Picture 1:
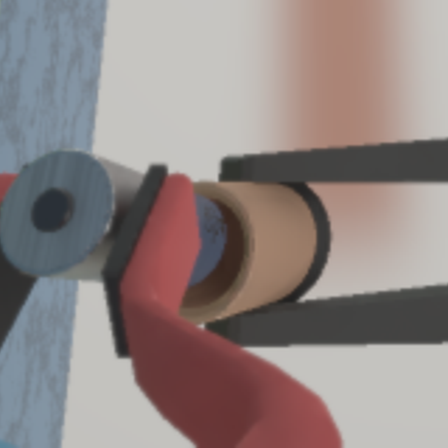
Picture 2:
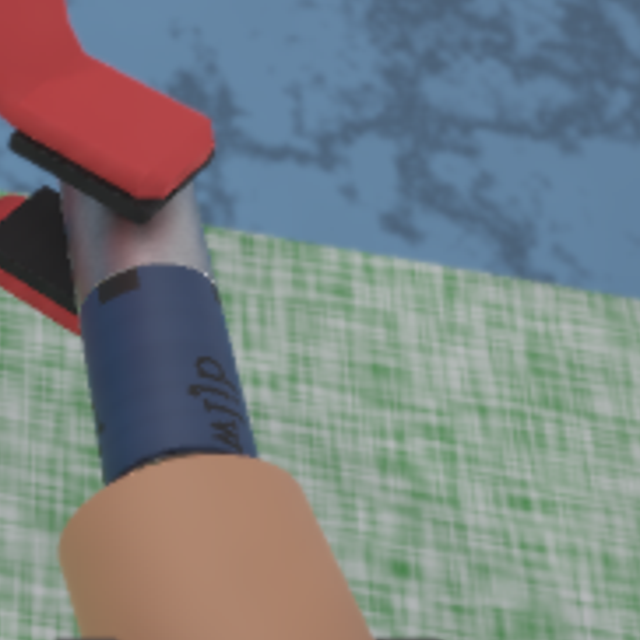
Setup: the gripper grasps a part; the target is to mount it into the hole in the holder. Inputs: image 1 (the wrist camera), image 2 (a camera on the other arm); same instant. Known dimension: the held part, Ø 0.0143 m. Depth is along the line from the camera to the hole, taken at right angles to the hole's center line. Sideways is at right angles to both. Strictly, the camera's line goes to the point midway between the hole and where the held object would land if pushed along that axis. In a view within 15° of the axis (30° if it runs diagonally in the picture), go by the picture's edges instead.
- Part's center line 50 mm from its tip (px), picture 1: (55, 210)
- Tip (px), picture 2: (183, 493)
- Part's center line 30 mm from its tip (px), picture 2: (141, 275)
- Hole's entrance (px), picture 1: (194, 251)
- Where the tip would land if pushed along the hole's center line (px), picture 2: (198, 530)
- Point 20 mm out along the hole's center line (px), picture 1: (140, 259)

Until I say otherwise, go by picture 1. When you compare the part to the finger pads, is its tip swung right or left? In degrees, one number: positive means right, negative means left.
2.3

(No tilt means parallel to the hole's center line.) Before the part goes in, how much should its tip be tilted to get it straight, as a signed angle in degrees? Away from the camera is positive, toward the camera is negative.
-6.1°
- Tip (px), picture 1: (184, 240)
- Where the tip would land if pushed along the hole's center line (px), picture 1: (195, 239)

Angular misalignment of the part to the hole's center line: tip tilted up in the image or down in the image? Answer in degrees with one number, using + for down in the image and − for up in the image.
5.5

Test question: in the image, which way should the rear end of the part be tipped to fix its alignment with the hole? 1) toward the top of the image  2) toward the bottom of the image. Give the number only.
2
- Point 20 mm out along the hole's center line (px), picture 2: (122, 384)
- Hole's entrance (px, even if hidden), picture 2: (178, 530)
